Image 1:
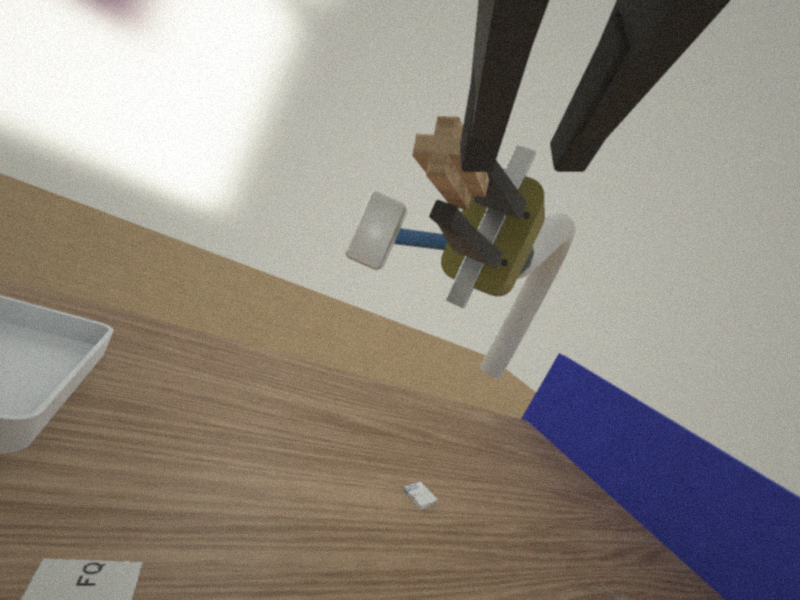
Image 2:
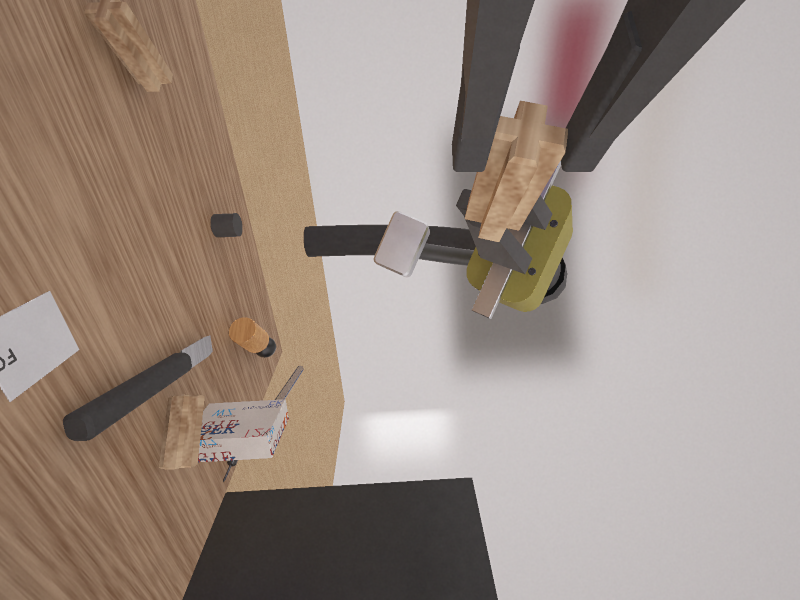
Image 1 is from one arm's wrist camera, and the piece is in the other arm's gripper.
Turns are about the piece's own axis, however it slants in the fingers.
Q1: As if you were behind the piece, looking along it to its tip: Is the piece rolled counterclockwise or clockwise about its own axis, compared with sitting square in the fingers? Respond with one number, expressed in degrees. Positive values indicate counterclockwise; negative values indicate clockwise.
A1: -14
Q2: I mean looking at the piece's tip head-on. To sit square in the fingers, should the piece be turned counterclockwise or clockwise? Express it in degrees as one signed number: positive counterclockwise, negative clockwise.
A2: -14
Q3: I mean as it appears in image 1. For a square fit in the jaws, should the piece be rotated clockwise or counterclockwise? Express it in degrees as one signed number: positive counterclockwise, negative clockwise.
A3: -14
